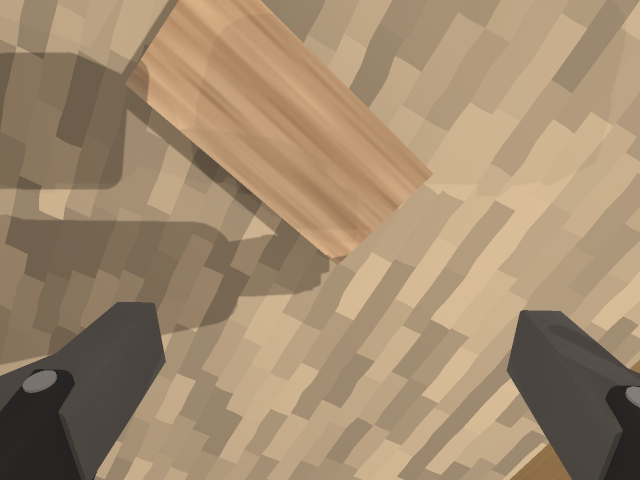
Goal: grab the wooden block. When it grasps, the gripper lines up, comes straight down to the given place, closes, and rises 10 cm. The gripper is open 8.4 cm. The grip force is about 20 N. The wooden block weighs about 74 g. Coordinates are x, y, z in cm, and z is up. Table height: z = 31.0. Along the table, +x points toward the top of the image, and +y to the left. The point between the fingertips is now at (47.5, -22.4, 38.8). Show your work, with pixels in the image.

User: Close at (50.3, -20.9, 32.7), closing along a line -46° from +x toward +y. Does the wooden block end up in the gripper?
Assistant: Open fingertips: (219, 241) and (382, 80)
Their height above the table: 1.7 cm
Way in: clear.
The fingers overlap it by 1.4 cm from their tips.
Width at the pads: 4.4 cm
Once gripped, the pads press on it head-on.
Weight: about 74 g
Center of mass: (288, 125), 1.2 cm horizontally from the middle of where it's gripped
The pads can hold that.
Answer: Yes
